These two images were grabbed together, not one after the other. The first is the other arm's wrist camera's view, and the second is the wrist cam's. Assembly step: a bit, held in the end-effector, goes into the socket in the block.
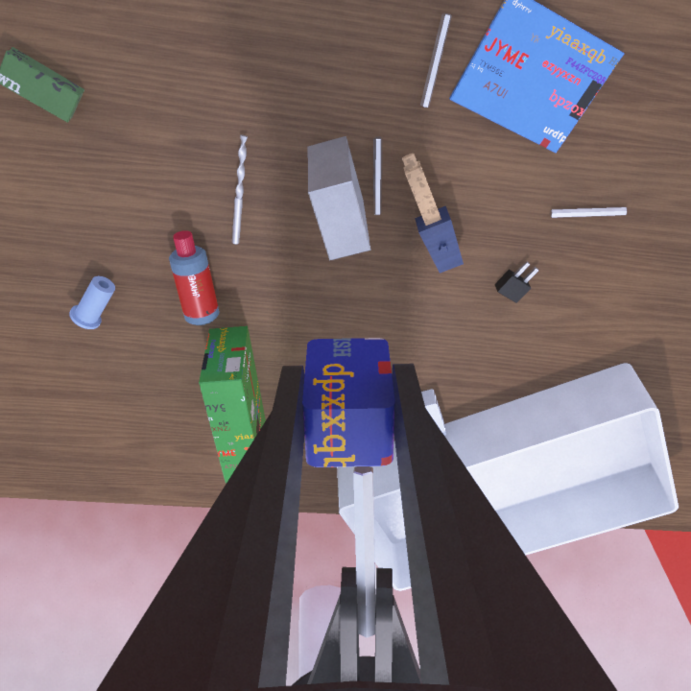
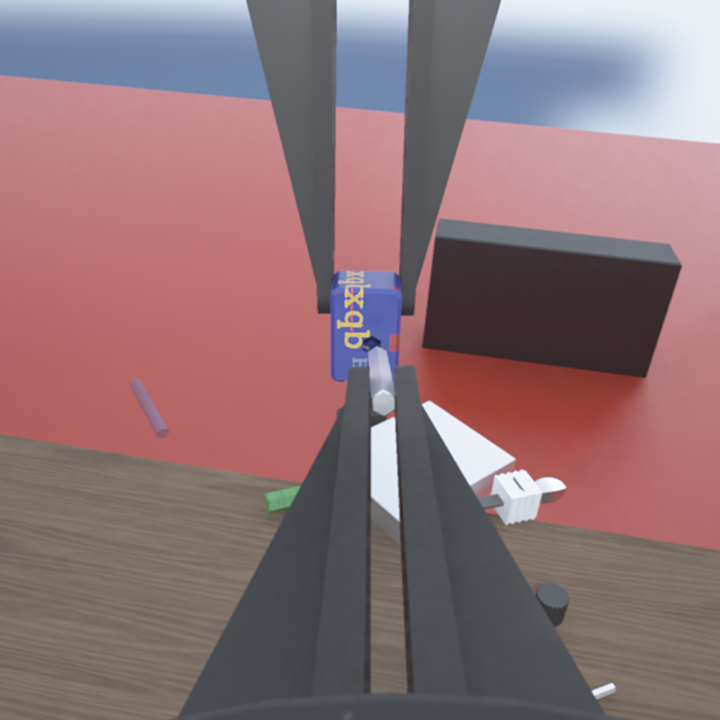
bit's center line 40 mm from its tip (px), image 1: (366, 610)
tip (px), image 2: (377, 356)
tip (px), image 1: (363, 469)
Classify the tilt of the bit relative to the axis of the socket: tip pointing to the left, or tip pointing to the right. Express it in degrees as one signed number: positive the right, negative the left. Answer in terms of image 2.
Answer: -1.1
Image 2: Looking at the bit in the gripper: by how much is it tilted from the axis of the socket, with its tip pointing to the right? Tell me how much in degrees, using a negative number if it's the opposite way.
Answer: -1.1
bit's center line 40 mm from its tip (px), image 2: (382, 395)
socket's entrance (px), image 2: (371, 345)
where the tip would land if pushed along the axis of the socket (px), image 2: (377, 337)
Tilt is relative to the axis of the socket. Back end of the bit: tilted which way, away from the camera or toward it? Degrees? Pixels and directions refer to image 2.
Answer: Toward the camera, 13.8°
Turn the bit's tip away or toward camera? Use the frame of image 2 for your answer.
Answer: toward
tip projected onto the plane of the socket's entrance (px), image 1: (363, 430)
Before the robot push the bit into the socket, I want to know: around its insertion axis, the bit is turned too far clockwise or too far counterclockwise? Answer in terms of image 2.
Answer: Too far counterclockwise
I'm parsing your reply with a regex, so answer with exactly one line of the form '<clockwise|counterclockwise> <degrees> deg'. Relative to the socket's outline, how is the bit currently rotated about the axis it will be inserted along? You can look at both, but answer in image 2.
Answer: counterclockwise 4.9 deg
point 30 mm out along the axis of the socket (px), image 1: (357, 517)
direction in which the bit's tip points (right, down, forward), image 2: [0.00, -0.19, 0.98]
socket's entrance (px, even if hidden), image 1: (356, 424)
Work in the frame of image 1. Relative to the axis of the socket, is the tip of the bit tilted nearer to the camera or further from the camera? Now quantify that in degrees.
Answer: further, 13.8°
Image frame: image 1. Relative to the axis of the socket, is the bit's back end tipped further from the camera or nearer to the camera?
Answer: nearer
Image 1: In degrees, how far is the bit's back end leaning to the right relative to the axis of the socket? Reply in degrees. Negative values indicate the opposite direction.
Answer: 1.0
